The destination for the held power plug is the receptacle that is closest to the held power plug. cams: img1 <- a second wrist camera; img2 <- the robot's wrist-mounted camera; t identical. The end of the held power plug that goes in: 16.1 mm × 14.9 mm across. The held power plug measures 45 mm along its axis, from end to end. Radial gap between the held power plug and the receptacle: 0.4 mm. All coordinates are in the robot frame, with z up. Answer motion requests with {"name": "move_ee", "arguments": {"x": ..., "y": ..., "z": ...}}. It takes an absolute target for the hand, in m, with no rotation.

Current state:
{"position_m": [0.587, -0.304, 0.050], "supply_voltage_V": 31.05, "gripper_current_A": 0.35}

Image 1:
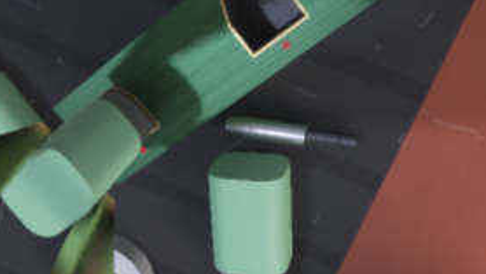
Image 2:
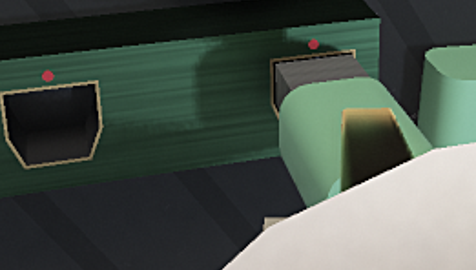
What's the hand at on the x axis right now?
0.587

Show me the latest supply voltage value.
31.05 V

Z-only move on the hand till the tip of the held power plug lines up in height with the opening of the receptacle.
{"name": "move_ee", "arguments": {"x": 0.587, "y": -0.304, "z": 0.050}}
